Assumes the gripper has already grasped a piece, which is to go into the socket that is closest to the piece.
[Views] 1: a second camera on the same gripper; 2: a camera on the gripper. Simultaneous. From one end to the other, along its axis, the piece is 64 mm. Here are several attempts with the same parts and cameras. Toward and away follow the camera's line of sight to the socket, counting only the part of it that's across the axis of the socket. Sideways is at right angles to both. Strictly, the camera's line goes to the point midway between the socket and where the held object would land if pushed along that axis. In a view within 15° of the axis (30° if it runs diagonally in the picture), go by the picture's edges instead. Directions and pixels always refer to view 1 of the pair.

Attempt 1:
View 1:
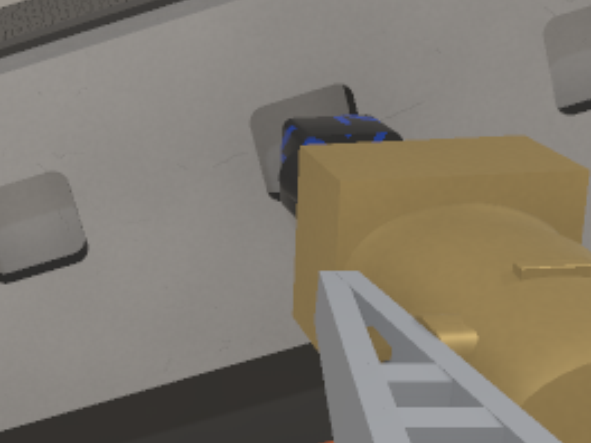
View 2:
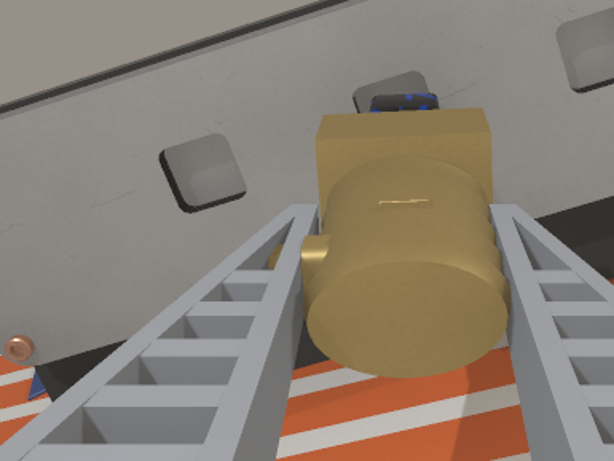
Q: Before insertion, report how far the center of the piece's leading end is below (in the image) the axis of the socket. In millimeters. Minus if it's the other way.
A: 1.7

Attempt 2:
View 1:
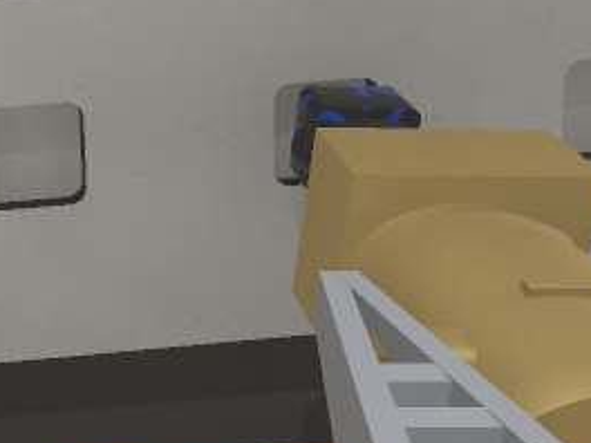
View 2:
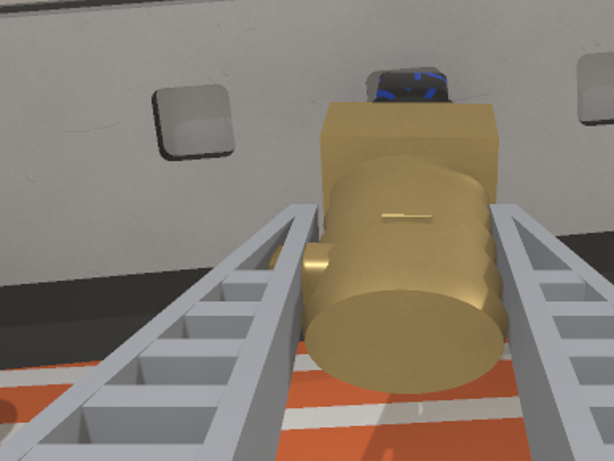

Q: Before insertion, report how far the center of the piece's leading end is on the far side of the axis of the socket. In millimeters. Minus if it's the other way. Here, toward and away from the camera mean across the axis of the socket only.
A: 0.6

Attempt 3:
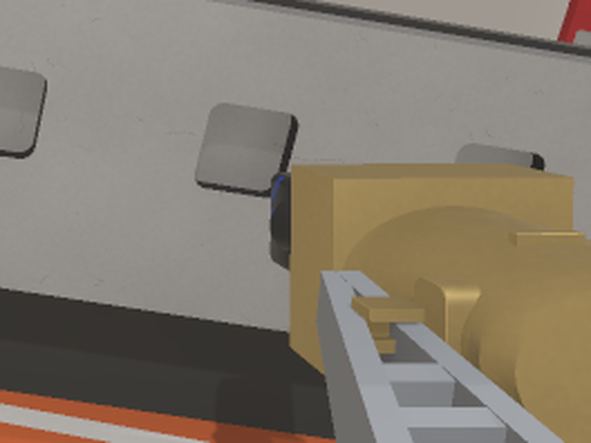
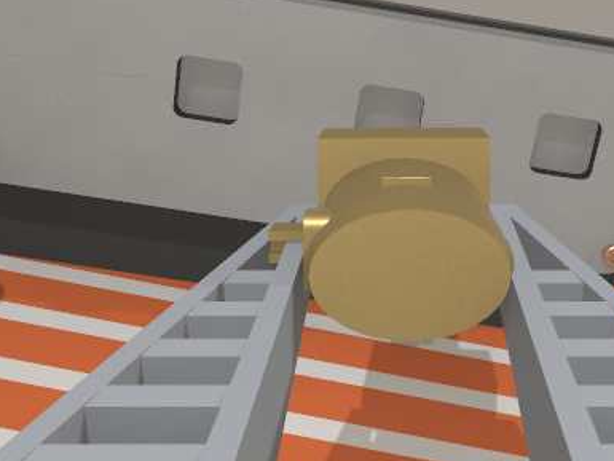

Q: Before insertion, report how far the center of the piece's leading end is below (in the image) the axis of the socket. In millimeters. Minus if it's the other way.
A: 2.0
